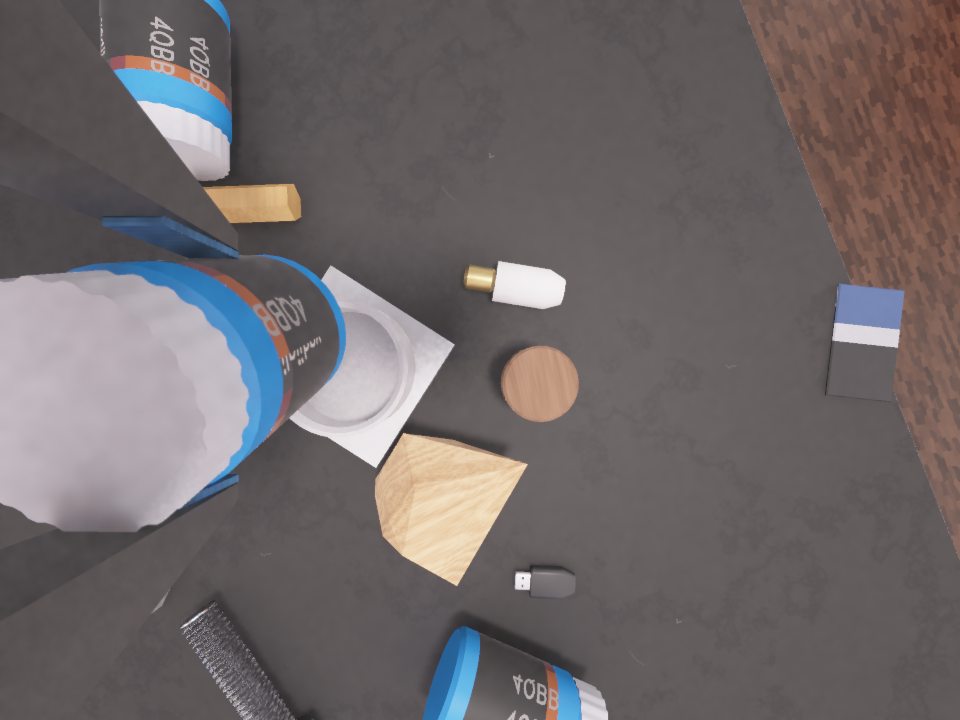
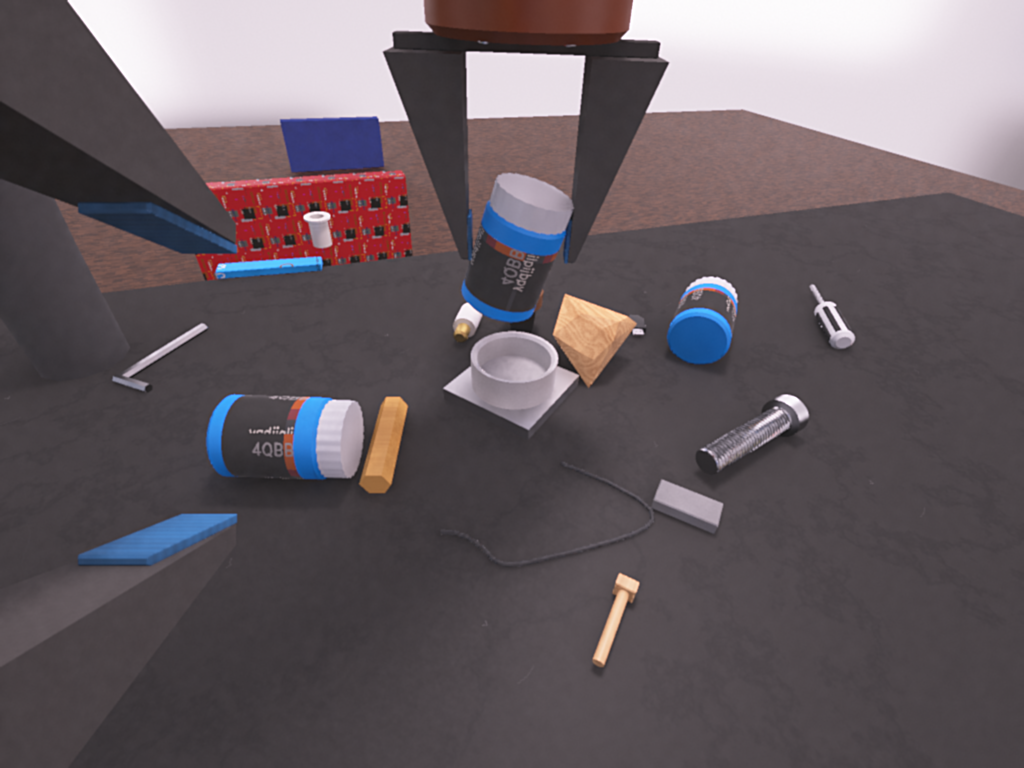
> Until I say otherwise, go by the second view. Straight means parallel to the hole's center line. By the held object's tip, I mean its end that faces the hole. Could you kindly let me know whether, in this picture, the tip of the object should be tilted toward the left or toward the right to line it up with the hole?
The tip should be tilted toward the right.

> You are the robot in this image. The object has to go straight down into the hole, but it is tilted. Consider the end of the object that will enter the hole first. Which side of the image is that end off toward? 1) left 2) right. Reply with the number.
1

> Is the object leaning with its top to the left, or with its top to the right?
Top to the right

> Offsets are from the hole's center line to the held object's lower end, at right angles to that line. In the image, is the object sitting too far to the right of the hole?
No

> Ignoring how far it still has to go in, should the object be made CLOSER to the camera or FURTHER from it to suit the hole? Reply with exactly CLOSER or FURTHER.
FURTHER

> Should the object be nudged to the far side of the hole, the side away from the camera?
Yes

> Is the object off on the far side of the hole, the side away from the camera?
No
